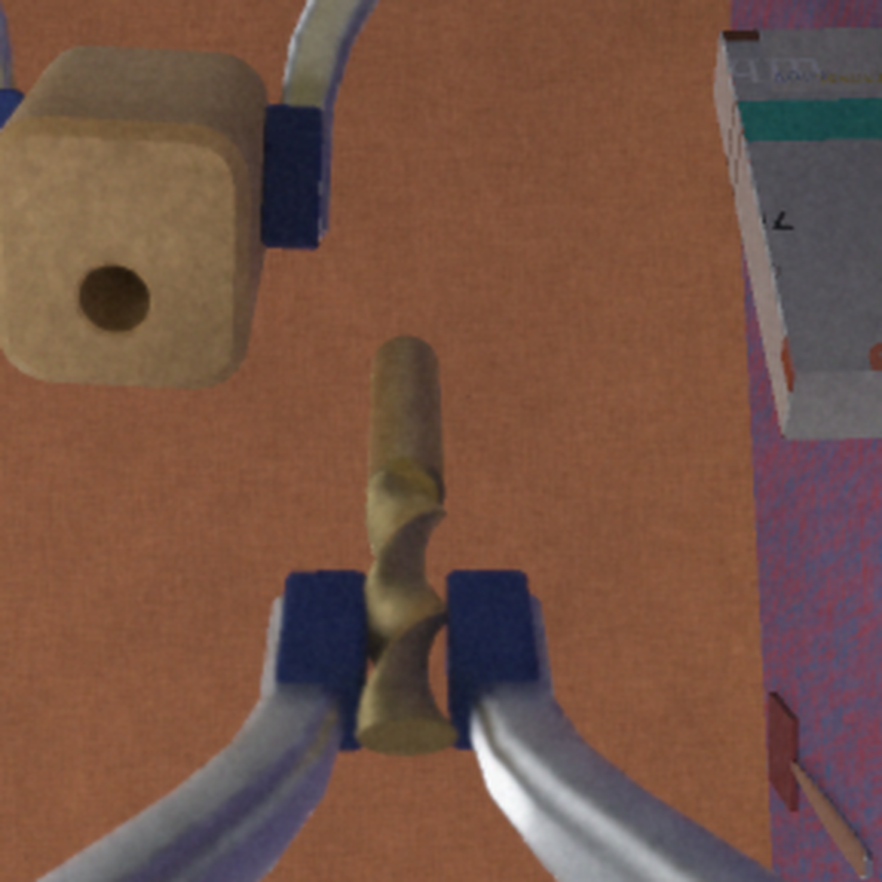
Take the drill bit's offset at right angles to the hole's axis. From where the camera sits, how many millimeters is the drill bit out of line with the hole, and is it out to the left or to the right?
34.2 mm, to the right
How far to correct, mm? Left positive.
34.2 mm
